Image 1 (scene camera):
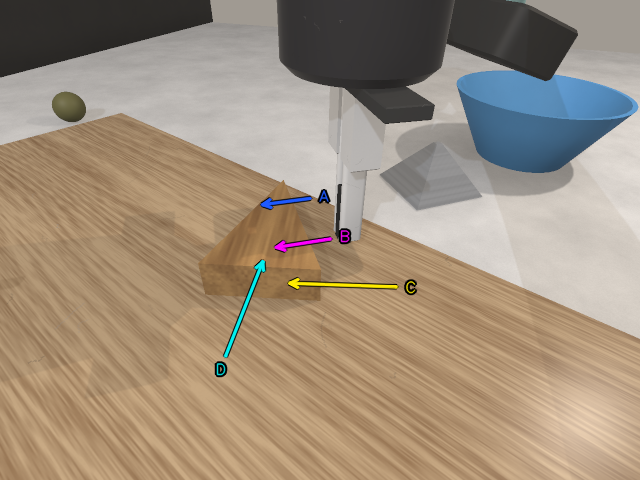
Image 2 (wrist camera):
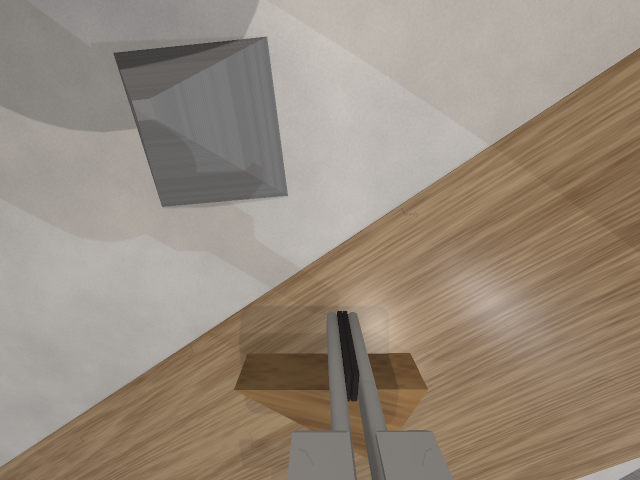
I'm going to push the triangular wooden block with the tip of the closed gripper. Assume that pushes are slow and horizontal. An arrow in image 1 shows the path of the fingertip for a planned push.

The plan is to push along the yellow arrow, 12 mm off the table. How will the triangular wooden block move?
It slides, and turns clockwise by about 20° (seen from above).
